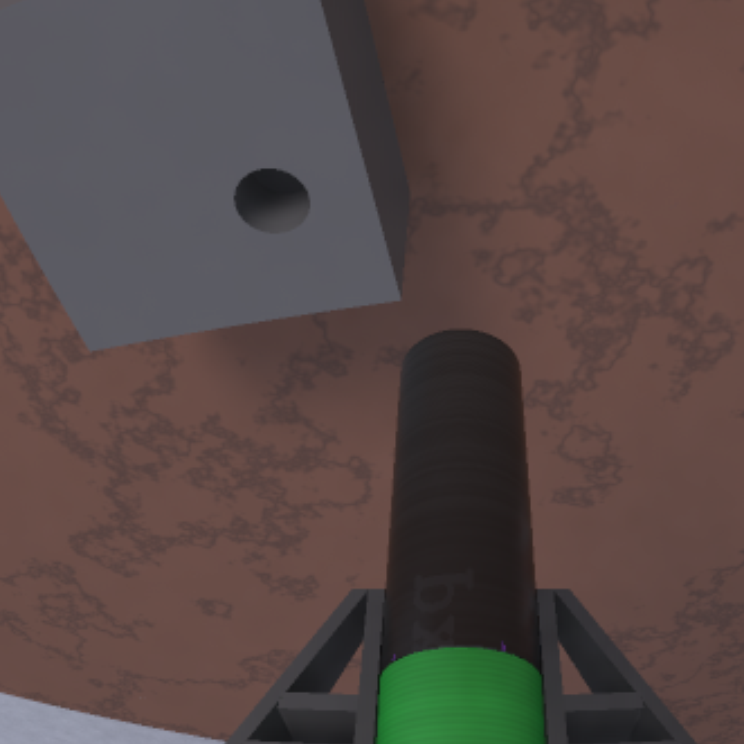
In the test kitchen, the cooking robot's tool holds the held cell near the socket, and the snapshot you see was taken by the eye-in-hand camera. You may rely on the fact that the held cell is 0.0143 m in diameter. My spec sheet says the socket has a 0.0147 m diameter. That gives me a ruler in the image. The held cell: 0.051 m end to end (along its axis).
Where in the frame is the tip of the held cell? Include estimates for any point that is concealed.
[460, 372]

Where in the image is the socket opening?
[271, 201]

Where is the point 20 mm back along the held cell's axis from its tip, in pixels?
[460, 506]

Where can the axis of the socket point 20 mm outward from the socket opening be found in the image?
[251, 263]

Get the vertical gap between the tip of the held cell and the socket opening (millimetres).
61.0 mm

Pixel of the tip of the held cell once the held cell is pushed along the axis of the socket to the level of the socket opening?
[459, 135]

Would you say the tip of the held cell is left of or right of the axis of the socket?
Right

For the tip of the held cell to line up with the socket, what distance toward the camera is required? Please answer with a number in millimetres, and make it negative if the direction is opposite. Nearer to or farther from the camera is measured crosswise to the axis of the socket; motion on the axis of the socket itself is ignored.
-20.8

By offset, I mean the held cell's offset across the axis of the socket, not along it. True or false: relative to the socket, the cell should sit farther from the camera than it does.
True
